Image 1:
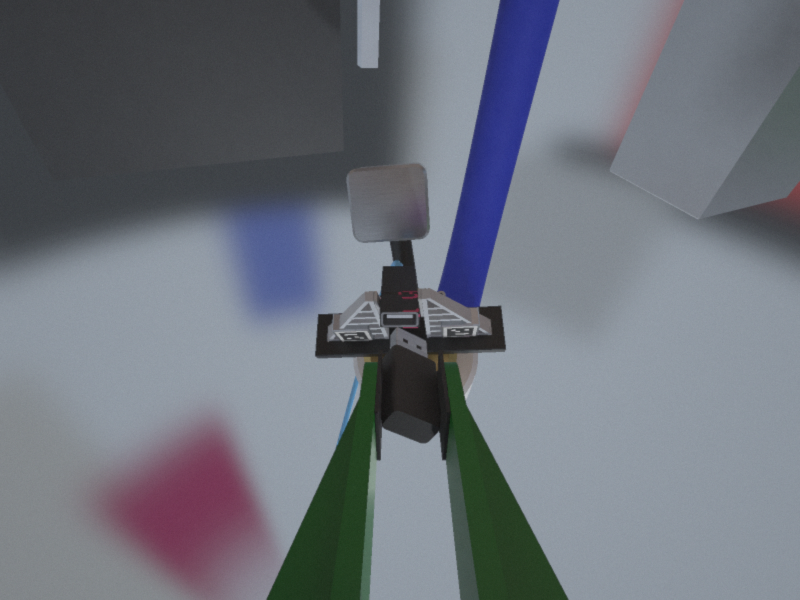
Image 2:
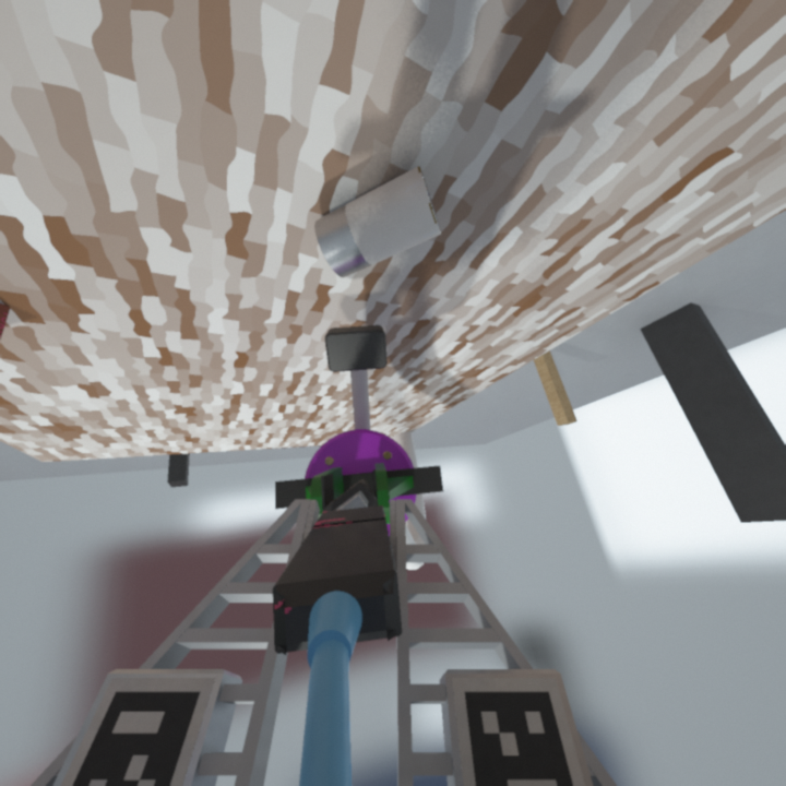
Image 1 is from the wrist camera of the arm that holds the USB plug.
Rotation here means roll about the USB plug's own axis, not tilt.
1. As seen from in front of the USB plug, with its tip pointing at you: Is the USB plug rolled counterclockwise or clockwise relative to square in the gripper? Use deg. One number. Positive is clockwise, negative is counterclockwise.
-31
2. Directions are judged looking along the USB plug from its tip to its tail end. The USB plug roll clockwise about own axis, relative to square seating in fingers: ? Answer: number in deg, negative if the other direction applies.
-31
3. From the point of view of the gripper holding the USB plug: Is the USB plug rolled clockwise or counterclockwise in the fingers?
Clockwise
